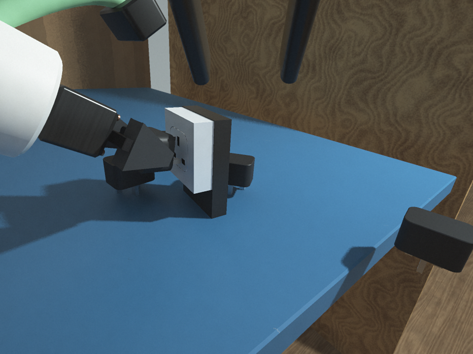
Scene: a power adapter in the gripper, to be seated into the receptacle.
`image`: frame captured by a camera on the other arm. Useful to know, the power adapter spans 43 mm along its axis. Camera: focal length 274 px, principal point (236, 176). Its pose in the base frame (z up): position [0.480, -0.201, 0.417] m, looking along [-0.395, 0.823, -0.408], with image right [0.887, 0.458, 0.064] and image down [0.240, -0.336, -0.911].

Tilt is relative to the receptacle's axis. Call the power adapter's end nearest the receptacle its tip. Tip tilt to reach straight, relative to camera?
15° toward the camera.
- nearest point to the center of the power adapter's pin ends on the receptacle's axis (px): (175, 149)

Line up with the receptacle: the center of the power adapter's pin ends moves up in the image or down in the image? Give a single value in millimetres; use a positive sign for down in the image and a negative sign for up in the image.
+1
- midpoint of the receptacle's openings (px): (178, 148)

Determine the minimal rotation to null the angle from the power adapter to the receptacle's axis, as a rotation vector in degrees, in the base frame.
[8, -5, -13]

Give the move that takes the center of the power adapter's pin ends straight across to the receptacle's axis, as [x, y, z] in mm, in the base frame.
[3.2, -1.8, -0.1]
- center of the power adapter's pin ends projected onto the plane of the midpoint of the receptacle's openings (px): (176, 147)

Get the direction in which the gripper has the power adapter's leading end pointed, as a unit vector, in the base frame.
[0.28, 0.95, -0.16]
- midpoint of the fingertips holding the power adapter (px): (155, 151)

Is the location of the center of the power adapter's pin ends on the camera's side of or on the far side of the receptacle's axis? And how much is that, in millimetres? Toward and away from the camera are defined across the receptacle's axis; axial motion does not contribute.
Hard to tell from this view: probably between 1 mm to the camera's side and 11 mm to the far side. I'd look again from closer, or from another side.
